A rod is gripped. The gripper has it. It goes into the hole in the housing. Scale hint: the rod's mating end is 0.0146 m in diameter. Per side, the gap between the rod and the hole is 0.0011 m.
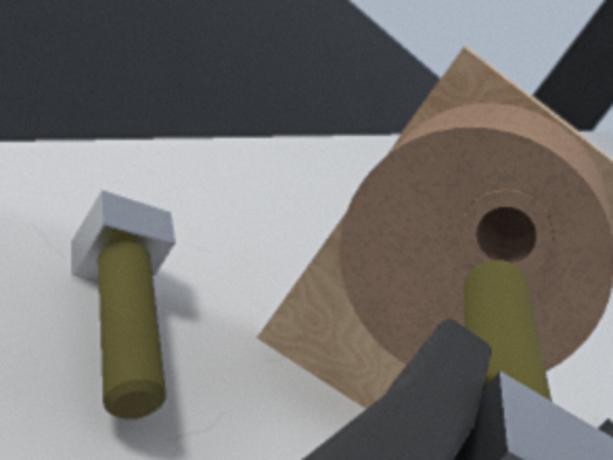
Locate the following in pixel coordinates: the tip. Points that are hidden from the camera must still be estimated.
(495, 286)

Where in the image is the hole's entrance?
(506, 235)

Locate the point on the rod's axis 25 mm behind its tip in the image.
(501, 339)

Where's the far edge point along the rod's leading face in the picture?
(489, 306)

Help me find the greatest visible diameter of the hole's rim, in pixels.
60 px

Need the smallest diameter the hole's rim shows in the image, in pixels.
57 px

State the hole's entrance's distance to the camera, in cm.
21.7 cm

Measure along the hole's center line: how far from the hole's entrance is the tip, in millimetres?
40.7 mm

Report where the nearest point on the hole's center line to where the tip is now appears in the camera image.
(490, 292)

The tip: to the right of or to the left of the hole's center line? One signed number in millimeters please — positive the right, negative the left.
0.6

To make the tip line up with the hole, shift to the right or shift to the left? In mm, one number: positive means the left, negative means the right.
0.6

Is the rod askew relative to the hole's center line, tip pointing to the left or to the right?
left

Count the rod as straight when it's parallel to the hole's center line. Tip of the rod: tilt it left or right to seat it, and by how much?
Right by 9°

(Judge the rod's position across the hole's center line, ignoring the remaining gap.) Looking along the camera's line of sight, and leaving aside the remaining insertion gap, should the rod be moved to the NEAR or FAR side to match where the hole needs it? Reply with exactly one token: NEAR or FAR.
FAR

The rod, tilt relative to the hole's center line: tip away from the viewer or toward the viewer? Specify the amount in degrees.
toward, 1°

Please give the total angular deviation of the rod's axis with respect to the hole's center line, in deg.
9°
